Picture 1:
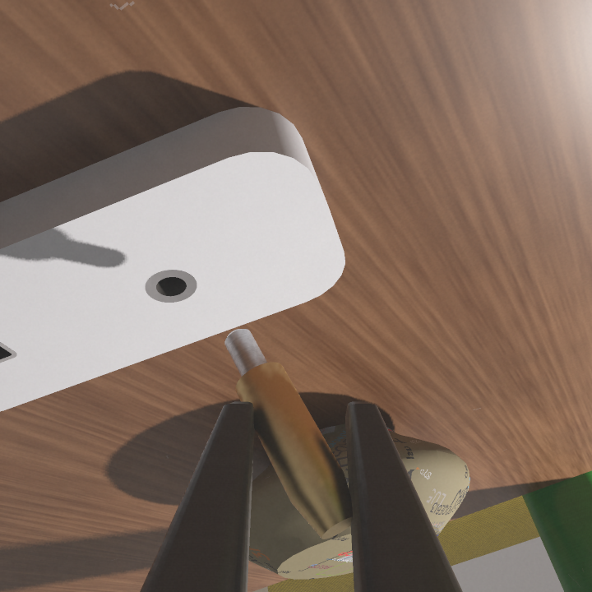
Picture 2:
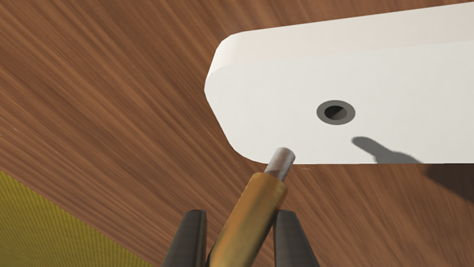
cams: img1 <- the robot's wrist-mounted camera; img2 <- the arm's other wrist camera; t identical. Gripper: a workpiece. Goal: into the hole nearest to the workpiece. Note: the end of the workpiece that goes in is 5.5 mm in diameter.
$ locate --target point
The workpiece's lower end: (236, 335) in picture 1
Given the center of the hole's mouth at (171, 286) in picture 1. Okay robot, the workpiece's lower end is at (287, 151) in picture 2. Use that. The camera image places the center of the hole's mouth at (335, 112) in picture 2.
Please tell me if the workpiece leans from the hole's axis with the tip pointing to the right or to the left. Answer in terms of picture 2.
right
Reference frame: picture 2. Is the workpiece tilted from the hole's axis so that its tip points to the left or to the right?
right
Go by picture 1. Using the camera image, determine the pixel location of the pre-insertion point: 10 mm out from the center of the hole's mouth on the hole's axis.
(174, 324)
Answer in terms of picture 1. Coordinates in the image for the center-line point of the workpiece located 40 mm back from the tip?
(337, 524)
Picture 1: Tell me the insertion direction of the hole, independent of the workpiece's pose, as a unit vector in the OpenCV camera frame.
[-0.20, -0.77, 0.60]
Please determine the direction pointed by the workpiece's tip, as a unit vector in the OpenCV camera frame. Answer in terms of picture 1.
[-0.45, -0.70, 0.56]
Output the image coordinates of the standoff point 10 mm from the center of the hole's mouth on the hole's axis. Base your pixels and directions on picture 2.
(333, 141)
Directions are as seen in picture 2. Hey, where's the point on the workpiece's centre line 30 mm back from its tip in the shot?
(234, 252)
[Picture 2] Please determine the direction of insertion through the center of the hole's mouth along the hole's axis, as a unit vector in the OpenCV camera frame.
[0.20, -0.78, 0.59]
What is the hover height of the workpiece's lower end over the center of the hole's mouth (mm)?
15.4 mm
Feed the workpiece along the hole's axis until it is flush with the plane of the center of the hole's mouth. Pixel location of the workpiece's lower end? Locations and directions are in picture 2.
(293, 108)
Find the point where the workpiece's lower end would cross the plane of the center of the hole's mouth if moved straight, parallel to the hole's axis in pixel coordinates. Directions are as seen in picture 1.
(226, 276)
